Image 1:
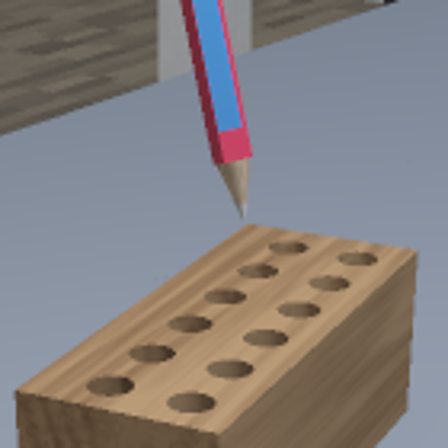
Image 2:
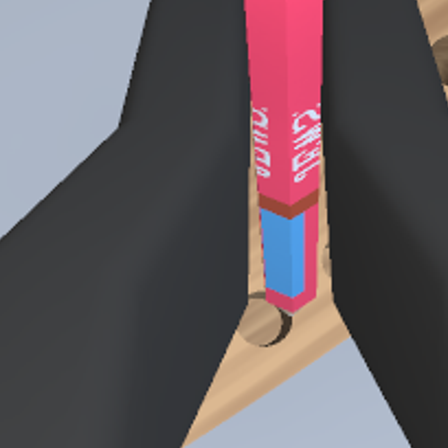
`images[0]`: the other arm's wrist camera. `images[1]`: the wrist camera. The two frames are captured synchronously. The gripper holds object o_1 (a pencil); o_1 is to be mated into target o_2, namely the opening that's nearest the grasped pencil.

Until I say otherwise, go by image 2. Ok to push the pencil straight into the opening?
Not yet. Tilt the pencil's rear end 3.6° right and 18.3° down in the image, pivoting on its leading end. Shift the pencil 3 mm left. Then guide it straight in.
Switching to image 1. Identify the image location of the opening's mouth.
(230, 369)
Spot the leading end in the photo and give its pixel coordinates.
(244, 218)
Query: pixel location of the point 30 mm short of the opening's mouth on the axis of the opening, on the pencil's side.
(232, 231)
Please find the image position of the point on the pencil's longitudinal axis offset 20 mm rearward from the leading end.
(224, 118)
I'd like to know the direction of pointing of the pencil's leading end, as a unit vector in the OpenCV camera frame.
[0.21, 0.95, 0.23]
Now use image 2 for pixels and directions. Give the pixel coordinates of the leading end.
(290, 314)
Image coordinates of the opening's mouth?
(263, 318)
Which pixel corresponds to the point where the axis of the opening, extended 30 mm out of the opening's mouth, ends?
(270, 314)
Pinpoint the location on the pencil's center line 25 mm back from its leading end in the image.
(289, 250)
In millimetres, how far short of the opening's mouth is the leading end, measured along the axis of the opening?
32 mm
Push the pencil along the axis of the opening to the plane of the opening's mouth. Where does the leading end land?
(280, 318)
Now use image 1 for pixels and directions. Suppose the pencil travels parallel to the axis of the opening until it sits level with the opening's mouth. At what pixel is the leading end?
(242, 366)
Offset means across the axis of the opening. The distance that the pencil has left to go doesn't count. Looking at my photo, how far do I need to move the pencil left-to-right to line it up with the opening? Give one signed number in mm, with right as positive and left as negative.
-2 mm
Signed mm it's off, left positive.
-2 mm
